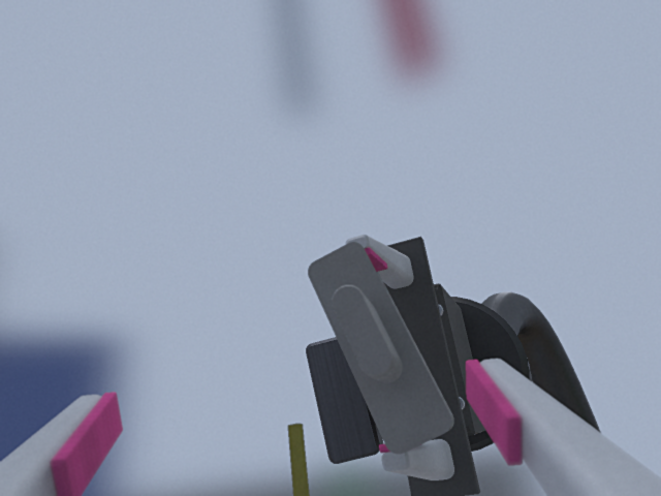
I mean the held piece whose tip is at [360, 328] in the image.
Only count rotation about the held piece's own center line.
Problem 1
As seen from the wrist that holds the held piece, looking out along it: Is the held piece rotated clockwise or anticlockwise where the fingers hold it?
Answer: Clockwise
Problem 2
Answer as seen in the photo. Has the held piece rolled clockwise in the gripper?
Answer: No
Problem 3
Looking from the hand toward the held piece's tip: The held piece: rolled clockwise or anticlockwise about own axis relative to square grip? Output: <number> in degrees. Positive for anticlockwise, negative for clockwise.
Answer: -16
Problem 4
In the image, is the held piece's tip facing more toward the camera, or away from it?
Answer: Toward
